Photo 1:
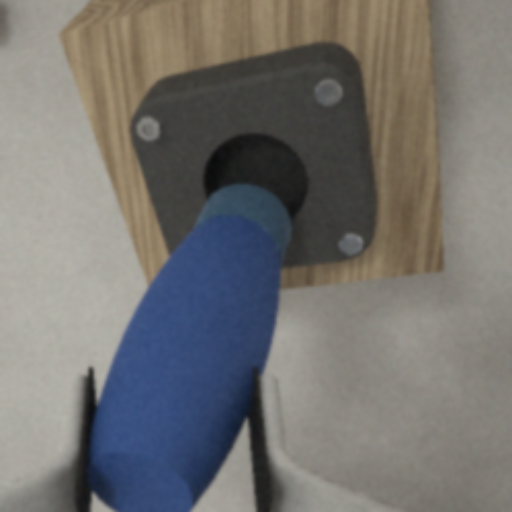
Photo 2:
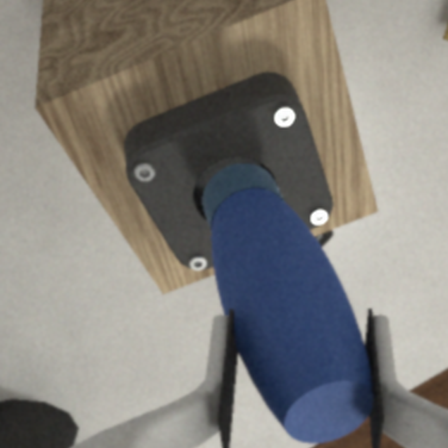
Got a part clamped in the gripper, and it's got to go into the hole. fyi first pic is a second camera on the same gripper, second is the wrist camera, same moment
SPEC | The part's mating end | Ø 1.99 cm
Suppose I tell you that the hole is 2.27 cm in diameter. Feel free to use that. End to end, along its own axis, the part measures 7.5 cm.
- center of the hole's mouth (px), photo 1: (254,185)
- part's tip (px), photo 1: (246,223)
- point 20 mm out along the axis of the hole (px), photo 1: (240,232)
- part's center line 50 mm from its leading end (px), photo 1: (183,380)
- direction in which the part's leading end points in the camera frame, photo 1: [0.28, -0.71, 0.64]
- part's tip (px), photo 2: (239,196)
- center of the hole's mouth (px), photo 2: (235,194)
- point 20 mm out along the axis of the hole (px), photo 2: (248,240)
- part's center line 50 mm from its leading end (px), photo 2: (292,324)
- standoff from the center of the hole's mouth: 8 mm
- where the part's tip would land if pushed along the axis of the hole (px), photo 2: (234,178)
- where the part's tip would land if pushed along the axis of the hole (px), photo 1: (252,205)
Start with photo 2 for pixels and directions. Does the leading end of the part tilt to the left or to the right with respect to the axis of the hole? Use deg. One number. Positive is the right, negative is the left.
-4
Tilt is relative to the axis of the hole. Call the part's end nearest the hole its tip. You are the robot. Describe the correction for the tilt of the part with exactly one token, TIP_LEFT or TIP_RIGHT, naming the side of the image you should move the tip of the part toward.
TIP_RIGHT
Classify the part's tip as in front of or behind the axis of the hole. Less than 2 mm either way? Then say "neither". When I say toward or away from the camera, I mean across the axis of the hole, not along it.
in front
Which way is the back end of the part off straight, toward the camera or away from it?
Toward the camera, by 3°.
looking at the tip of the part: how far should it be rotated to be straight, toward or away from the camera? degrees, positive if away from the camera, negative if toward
-3°
